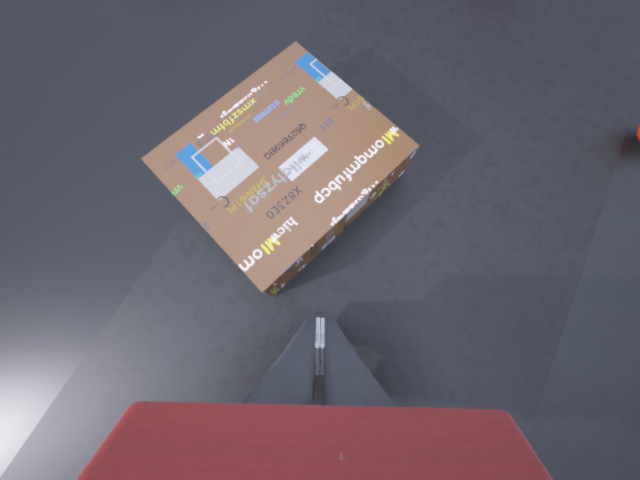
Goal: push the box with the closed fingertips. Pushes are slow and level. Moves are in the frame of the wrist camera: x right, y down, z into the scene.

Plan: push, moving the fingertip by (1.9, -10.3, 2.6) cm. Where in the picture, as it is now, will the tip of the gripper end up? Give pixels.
(348, 161)

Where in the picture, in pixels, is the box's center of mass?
(284, 166)

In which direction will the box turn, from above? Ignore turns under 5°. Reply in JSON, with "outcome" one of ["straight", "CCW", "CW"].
{"outcome": "CCW"}
